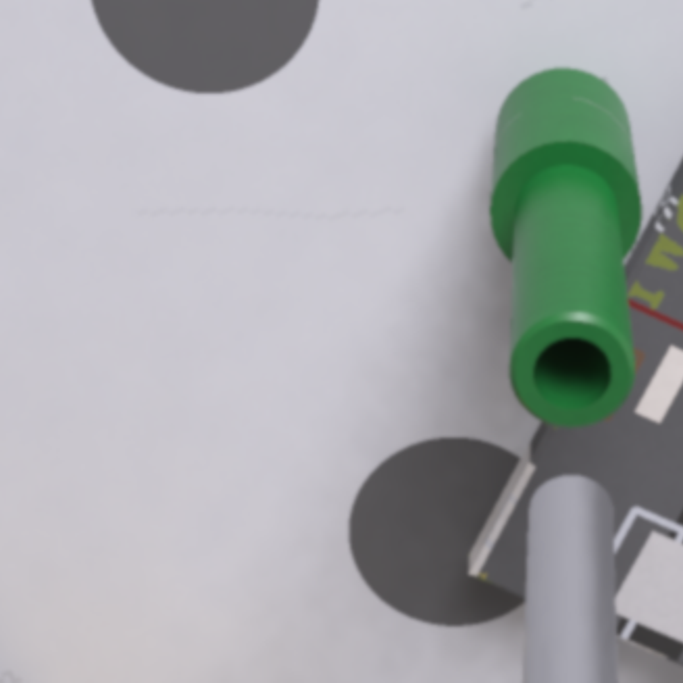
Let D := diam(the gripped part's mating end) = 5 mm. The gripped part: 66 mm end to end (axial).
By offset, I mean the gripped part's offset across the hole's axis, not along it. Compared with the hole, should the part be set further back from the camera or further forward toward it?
Further forward
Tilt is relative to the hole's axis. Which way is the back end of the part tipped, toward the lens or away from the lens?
Away from the lens
